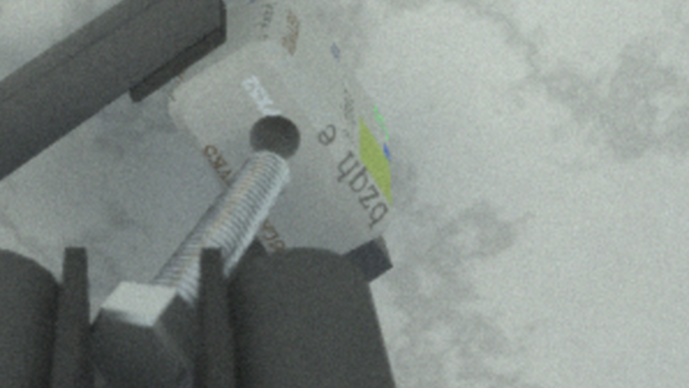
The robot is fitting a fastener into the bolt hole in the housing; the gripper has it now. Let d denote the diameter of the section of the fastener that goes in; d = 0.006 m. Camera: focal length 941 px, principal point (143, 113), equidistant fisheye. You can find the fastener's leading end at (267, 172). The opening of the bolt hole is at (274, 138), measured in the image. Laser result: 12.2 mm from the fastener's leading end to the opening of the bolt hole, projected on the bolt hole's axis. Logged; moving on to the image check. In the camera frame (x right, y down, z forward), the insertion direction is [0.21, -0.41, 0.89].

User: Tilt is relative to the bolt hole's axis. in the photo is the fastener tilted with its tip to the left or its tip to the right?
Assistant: right
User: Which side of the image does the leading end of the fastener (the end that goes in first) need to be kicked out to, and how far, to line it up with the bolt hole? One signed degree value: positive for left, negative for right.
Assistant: 13°
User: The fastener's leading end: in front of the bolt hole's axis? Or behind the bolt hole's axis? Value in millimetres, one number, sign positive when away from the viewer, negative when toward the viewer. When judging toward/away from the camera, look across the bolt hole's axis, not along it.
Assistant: -1.3
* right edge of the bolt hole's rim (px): (300, 143)
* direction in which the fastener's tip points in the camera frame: [0.42, -0.38, 0.83]
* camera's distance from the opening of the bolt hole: 12.5 cm
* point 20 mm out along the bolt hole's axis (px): (260, 214)
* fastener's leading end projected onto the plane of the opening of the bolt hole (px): (275, 129)
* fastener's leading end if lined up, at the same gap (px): (266, 182)
